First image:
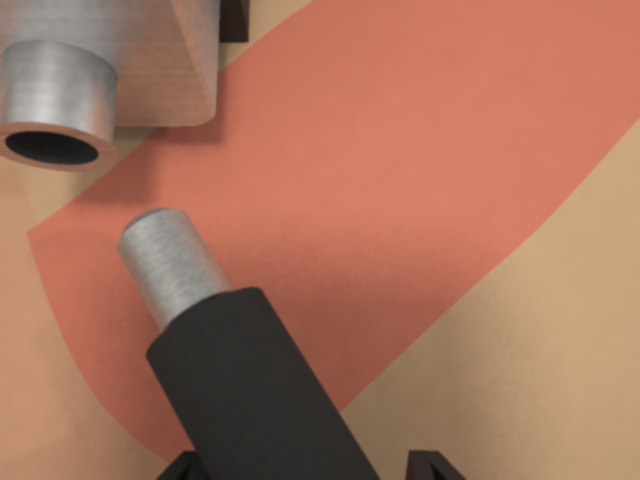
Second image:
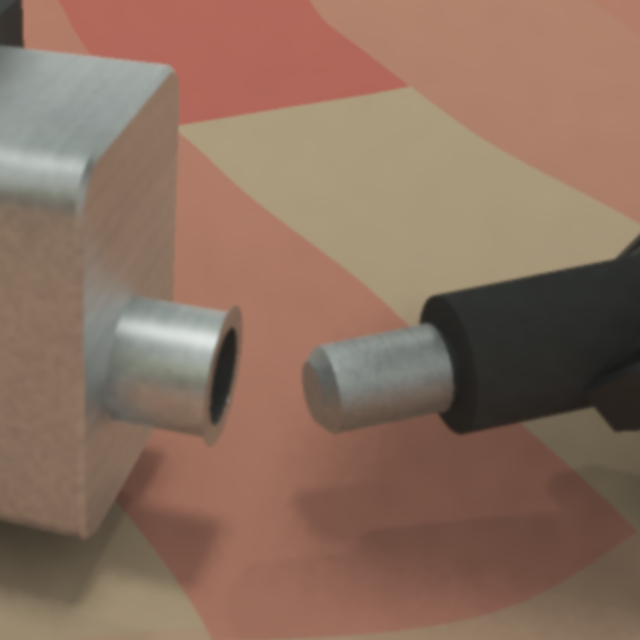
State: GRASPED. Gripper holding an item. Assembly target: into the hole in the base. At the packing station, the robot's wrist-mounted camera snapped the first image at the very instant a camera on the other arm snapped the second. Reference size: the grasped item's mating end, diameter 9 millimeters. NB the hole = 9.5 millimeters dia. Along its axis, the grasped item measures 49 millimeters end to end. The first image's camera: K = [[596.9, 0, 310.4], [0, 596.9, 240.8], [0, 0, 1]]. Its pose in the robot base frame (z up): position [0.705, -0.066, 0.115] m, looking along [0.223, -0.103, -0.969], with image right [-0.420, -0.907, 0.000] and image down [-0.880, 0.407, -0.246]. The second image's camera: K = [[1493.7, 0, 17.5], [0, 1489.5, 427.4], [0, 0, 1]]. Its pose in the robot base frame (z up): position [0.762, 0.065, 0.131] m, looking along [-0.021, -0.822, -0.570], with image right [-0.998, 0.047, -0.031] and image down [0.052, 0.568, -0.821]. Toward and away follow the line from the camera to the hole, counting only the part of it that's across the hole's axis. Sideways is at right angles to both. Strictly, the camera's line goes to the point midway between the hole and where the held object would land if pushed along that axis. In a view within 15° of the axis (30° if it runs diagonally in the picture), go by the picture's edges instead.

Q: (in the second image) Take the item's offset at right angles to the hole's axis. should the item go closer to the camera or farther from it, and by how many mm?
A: closer to the camera, 11 mm
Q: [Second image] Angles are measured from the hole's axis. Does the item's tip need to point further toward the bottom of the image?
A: No
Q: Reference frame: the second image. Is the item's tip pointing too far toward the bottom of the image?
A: Yes
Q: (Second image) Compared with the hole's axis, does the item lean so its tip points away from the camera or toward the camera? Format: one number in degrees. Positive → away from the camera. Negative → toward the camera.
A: -25
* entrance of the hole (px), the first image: (53, 148)
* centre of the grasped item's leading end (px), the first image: (147, 224)
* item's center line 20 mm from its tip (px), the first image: (233, 371)
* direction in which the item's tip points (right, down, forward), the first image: [-0.54, -0.79, 0.29]
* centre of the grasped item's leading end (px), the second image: (312, 392)
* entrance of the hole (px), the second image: (223, 376)
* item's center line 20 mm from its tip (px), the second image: (504, 353)
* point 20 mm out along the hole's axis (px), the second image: (440, 416)
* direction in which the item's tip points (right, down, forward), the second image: [-0.98, 0.20, -0.08]
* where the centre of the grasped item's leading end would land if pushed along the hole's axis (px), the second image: (244, 380)
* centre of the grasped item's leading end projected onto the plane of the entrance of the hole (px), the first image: (151, 168)
